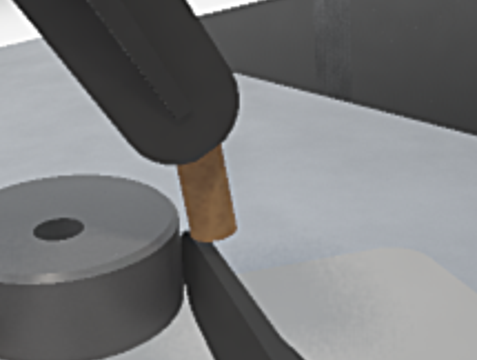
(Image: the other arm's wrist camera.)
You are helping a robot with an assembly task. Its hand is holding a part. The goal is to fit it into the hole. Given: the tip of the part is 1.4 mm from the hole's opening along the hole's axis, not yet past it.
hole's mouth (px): (58, 229)
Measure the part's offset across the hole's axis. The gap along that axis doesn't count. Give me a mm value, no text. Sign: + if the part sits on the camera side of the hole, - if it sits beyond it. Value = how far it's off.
9
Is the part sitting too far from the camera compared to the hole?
No
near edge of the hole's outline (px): (56, 240)
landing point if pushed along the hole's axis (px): (214, 237)
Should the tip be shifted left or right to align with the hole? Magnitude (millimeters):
left, 29 mm
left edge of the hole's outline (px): (32, 231)
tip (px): (213, 230)
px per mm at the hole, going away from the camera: 2.2
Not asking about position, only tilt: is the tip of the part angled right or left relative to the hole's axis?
right
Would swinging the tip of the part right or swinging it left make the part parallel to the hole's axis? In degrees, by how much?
left, 7°
